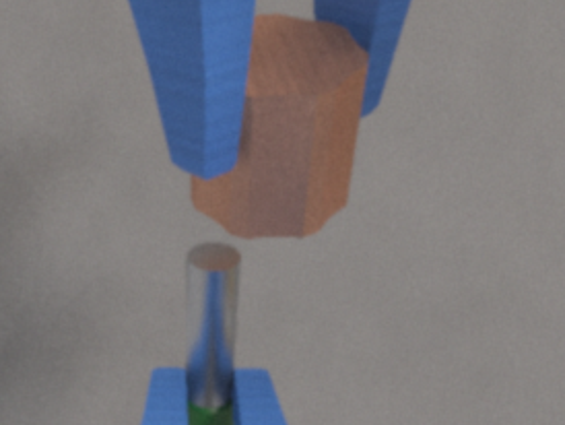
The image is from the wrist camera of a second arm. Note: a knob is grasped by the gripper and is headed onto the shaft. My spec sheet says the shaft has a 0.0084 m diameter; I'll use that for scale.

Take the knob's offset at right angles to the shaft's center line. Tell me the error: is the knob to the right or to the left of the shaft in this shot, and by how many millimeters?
To the right, 8 millimeters
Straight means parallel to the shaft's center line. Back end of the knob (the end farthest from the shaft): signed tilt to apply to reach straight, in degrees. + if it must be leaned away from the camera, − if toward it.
8°
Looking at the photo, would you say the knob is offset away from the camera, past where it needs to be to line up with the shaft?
Yes
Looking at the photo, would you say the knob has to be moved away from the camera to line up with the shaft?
No
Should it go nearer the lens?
Yes
